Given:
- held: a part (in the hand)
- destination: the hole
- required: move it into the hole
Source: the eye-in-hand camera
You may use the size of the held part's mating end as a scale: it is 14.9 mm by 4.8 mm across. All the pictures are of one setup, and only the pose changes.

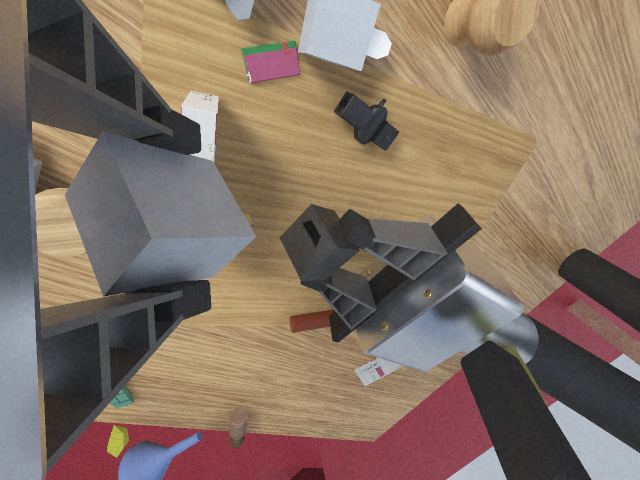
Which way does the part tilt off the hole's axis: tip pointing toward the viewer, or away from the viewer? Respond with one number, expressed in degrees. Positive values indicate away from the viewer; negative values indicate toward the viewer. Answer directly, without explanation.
+11
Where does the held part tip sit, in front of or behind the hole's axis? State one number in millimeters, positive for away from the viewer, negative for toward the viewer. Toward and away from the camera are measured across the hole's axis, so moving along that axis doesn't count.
+8.0
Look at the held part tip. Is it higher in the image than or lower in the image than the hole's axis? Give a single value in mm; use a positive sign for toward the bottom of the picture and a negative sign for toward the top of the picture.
0.0
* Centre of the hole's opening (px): x=311, y=231
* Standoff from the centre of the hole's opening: 32.1 mm

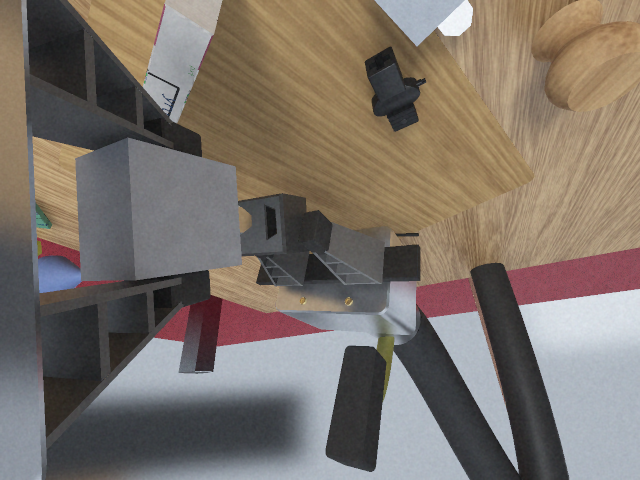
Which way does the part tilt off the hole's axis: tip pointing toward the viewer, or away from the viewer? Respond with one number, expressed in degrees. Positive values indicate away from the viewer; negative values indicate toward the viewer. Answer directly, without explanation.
0
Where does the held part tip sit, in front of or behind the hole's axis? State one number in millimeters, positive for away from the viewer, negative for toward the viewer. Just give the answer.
0.0
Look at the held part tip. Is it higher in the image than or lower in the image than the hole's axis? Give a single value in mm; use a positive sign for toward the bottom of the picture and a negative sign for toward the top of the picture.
0.0
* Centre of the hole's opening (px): x=270, y=221
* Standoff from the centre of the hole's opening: 14.3 mm

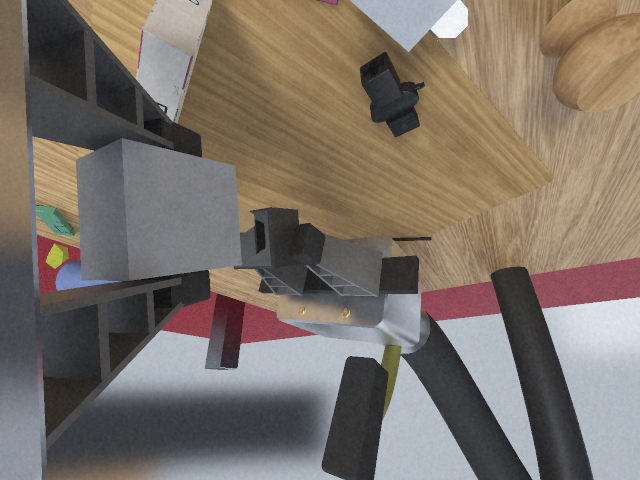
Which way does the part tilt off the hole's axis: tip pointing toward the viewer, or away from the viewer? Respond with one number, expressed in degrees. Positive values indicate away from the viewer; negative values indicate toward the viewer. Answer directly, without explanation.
+1
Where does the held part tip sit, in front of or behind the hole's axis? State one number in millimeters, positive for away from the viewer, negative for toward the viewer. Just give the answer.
-7.0
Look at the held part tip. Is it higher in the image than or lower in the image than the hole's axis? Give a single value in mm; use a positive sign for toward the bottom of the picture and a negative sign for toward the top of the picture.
-6.9
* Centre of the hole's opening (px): x=259, y=235
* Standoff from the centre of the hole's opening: 11.4 mm

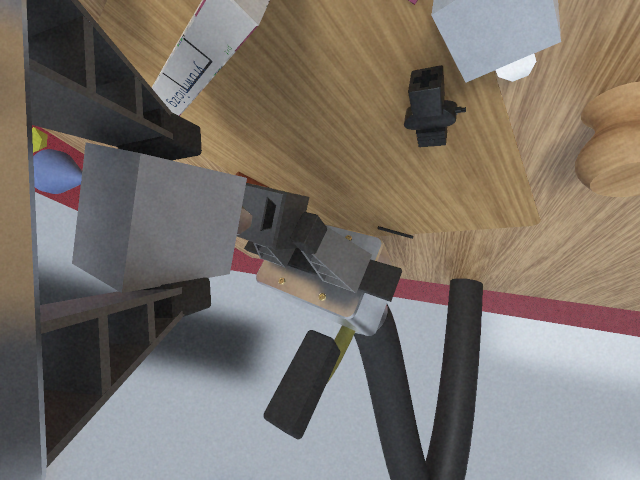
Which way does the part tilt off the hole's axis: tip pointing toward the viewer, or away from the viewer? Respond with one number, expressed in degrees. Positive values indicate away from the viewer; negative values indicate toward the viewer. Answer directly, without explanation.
0
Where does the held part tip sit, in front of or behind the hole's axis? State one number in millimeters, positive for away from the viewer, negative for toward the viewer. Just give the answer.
-3.5
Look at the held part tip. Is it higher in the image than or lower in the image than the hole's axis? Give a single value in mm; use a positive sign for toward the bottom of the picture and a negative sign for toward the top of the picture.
+3.0
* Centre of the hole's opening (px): x=268, y=215
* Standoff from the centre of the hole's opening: 16.9 mm

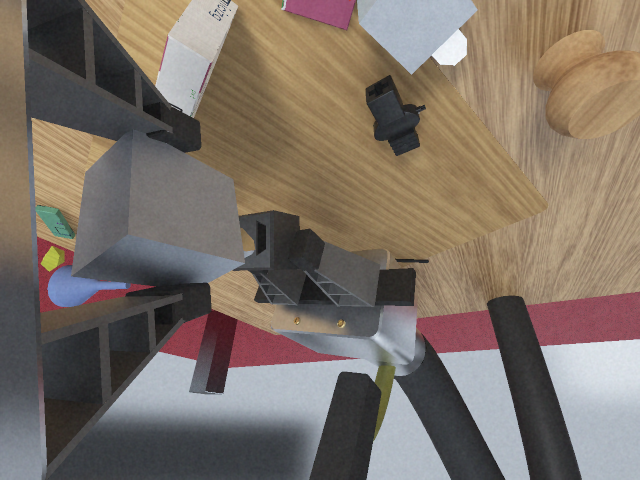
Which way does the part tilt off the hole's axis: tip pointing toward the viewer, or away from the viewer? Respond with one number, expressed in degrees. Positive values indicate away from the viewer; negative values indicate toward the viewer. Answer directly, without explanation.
-1
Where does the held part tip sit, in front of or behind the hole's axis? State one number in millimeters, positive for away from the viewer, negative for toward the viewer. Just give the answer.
-9.7
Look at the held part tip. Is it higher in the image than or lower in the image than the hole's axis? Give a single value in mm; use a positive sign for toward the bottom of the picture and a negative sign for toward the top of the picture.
+4.1
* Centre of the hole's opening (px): x=260, y=237
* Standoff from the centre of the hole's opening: 14.5 mm

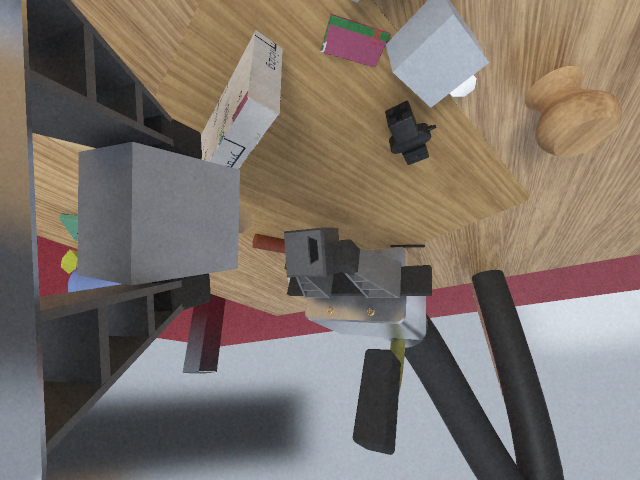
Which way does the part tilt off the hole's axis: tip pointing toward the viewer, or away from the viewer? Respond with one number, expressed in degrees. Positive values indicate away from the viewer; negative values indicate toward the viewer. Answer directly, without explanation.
0
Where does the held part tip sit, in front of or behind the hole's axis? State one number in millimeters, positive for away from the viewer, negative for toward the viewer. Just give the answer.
+0.8
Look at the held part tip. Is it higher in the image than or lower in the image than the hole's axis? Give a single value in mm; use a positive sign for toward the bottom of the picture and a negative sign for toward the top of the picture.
-15.8
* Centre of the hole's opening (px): x=313, y=250
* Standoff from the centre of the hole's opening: 52.3 mm

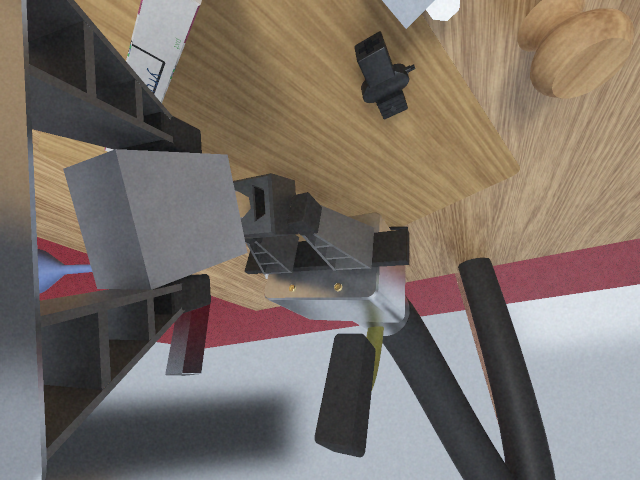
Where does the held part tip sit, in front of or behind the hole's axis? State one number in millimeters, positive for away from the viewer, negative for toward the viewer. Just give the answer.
-2.8
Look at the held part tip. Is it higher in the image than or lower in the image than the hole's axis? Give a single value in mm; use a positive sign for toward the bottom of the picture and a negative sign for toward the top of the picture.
+1.0
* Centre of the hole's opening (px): x=259, y=202
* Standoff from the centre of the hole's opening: 10.9 mm
